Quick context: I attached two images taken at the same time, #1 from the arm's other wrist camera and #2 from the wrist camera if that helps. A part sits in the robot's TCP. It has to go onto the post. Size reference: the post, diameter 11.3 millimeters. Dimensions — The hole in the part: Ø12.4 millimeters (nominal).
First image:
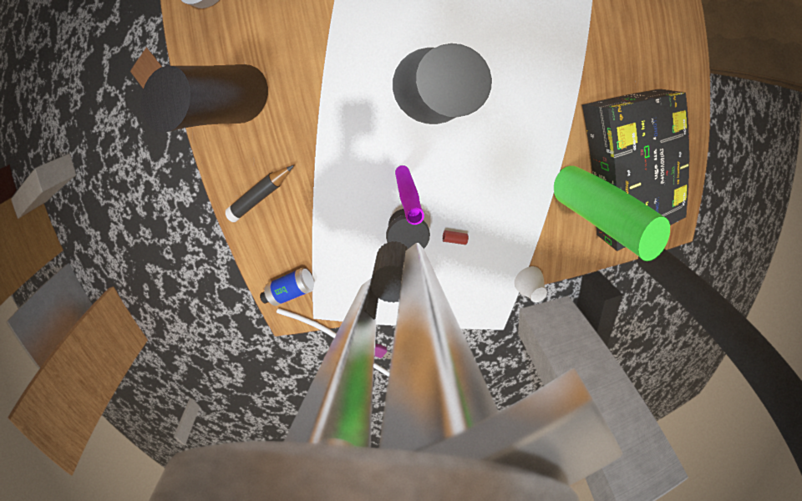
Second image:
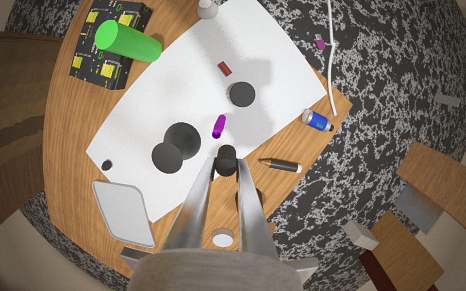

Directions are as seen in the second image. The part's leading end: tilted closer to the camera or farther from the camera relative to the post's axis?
Closer

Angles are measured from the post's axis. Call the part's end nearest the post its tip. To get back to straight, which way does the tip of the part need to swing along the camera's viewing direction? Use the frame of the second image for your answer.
Away from the camera
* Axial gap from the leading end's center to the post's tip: 43.0 mm
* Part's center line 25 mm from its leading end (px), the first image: (391, 281)
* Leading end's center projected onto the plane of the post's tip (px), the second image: (228, 139)
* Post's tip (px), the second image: (216, 134)
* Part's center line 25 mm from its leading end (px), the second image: (225, 166)
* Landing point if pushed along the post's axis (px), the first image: (391, 223)
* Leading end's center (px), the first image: (393, 257)
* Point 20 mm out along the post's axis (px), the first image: (418, 229)
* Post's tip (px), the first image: (414, 216)

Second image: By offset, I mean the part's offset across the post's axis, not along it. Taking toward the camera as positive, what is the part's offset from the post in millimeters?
-3.4 mm
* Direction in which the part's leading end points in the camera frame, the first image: [0.00, -0.39, 0.92]
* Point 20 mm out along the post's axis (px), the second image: (214, 139)
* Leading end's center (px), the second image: (227, 152)

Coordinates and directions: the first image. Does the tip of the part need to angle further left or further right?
Further left

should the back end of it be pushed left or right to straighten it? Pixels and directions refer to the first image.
right
